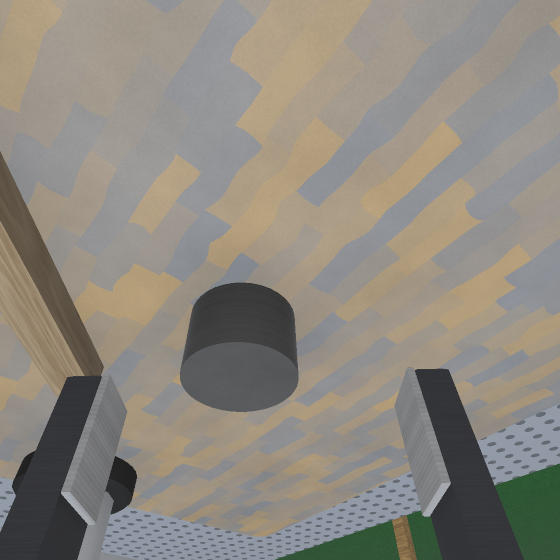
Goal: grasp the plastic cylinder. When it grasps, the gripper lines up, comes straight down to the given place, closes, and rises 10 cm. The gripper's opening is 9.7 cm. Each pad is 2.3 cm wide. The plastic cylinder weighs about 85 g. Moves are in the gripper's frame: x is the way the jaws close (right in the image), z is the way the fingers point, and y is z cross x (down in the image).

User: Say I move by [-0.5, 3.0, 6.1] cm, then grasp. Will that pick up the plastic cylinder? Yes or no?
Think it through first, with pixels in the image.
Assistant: Open fingertips: [157, 320] and [350, 316]
Their height above the table: 1.1 cm
Way in: clear.
The fingers overlap it by 2.8 cm from their tips.
Width at the pads: 5.5 cm
Once gripped, the pads press on it about 5° from head-on.
Weight: about 85 g
Center of mass: [241, 348], 1.3 cm horizontally from the middle of where it's gripped
The pads can hold that.
Answer: Yes

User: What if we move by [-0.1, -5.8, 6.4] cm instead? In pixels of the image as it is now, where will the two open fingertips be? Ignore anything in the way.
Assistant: [122, 152] and [385, 149]

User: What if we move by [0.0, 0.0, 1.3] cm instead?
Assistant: [129, 362] and [391, 357]

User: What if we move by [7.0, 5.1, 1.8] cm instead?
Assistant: [310, 419] and [519, 414]

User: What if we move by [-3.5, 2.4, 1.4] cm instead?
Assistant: [57, 398] and [295, 393]
